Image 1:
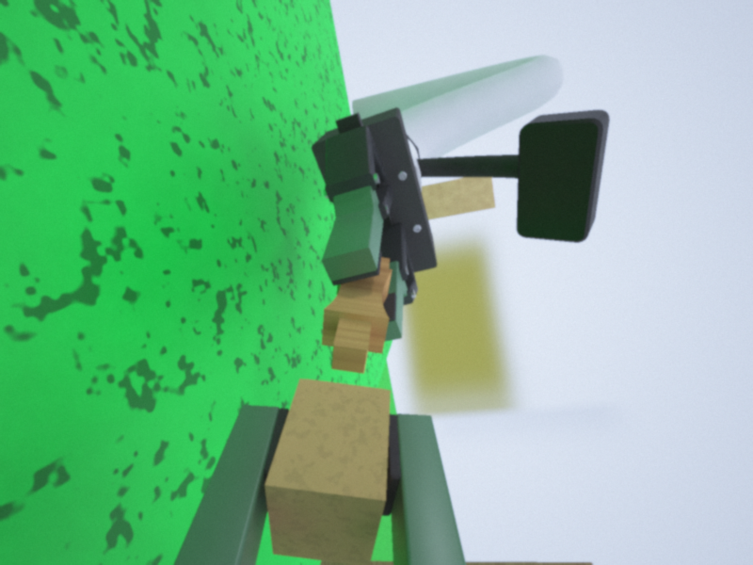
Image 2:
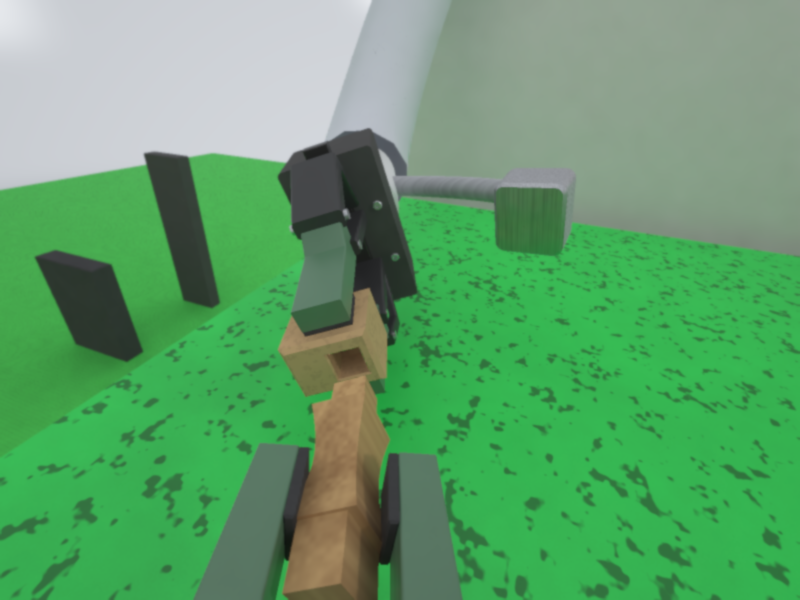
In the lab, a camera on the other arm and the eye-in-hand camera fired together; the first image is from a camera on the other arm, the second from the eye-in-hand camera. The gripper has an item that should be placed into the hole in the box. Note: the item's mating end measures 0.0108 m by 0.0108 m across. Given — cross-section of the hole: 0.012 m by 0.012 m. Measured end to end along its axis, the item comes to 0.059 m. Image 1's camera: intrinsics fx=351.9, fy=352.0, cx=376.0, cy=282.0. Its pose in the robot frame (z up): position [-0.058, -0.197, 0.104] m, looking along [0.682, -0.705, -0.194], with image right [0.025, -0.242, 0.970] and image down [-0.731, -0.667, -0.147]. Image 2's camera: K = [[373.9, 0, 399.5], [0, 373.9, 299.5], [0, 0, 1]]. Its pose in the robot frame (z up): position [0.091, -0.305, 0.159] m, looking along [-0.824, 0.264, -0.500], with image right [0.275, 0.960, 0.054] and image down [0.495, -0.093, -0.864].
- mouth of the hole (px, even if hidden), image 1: (342,405)
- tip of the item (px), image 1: (349,360)
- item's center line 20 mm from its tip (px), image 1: (356,320)
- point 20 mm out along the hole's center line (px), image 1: (351,355)
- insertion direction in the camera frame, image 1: [-0.07, 0.54, -0.84]
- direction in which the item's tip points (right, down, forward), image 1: [-0.07, 0.54, -0.84]
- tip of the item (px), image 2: (356,390)
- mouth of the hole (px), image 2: (348,364)
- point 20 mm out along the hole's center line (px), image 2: (342,406)
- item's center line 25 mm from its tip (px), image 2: (348,456)
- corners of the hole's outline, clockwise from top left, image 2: (326,356), (358,348), (369,372), (338,380)
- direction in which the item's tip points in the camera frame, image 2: [-0.02, -0.52, 0.86]
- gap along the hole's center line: 13.9 mm
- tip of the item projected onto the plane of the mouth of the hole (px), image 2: (359,362)
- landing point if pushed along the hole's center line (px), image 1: (342,395)

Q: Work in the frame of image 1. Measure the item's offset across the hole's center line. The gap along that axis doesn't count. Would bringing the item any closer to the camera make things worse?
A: Yes

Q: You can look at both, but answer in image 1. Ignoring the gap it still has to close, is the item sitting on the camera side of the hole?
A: Yes

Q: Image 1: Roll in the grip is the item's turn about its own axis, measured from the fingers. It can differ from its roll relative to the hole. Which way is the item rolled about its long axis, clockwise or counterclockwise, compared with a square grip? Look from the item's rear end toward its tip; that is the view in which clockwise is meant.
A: counterclockwise

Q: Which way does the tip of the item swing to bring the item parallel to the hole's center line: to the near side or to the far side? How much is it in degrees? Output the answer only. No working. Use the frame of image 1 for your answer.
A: 0 degrees

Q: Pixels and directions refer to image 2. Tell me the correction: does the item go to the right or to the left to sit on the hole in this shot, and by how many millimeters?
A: To the left, 3.7 millimeters

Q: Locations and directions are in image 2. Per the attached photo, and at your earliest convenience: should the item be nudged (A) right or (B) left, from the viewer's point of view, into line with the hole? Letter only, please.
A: B
